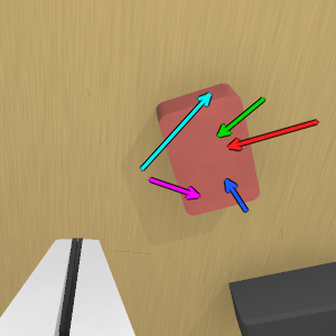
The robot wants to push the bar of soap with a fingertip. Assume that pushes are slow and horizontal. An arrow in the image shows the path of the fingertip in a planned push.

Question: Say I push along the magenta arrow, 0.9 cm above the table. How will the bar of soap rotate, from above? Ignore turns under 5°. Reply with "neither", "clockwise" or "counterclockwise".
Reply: counterclockwise

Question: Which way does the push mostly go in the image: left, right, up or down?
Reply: right

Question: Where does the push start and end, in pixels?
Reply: From [151, 179] to [197, 195]
